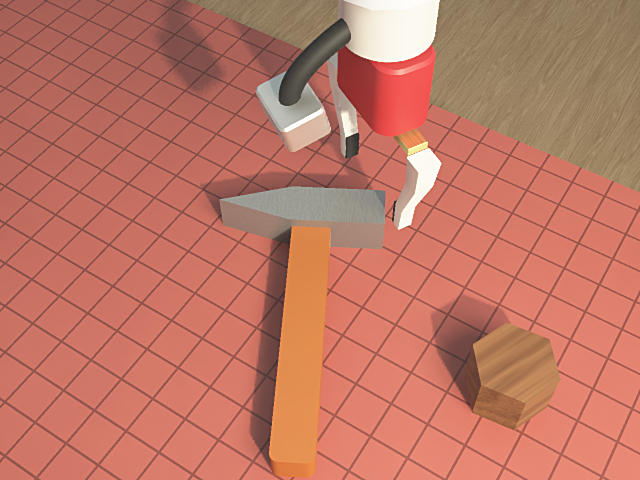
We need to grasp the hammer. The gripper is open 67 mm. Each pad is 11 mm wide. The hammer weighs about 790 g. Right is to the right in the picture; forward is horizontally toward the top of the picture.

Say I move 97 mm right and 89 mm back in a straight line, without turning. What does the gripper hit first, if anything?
Nothing
